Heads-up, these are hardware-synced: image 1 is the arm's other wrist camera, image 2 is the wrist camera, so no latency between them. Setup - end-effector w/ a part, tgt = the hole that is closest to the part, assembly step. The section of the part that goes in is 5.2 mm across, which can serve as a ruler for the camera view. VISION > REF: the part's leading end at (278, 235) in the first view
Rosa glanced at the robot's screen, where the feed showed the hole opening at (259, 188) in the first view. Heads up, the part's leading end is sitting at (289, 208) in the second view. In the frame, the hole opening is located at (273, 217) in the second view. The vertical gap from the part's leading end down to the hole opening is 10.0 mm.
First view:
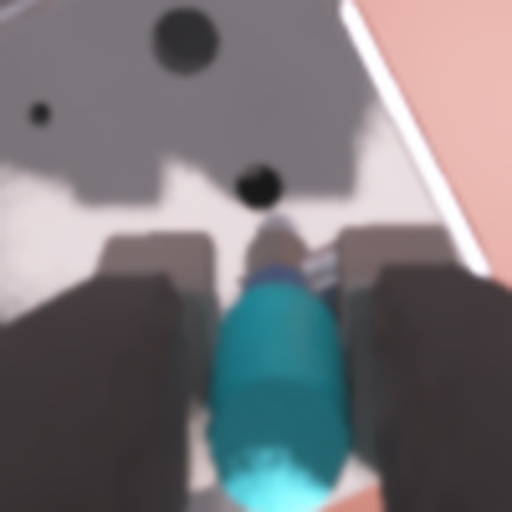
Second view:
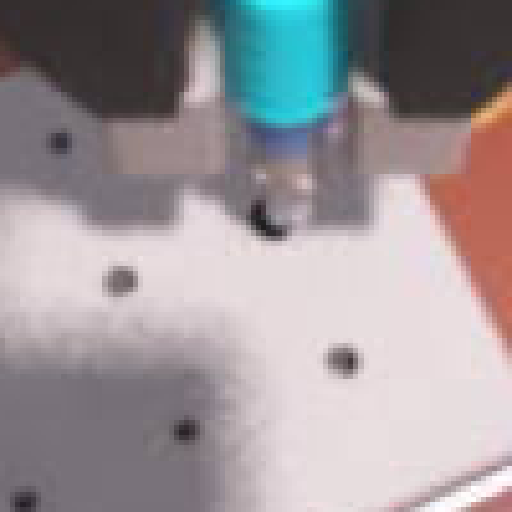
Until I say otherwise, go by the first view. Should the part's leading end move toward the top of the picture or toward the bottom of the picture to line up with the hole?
up
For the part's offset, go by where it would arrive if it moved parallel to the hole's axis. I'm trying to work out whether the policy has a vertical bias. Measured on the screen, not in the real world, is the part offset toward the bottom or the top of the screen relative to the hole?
Bottom
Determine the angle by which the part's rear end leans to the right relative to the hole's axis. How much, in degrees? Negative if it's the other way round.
0
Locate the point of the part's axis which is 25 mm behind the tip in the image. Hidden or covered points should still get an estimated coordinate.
(278, 309)
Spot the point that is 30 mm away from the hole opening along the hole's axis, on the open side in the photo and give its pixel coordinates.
(256, 266)
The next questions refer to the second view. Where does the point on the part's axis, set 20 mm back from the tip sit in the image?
(287, 135)
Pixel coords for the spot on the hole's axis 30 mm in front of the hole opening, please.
(267, 111)
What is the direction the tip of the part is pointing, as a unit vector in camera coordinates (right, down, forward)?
[0.00, 0.31, 0.95]
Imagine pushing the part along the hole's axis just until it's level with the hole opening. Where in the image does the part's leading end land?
(290, 239)
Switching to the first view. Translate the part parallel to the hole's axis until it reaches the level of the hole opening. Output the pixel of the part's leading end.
(277, 210)
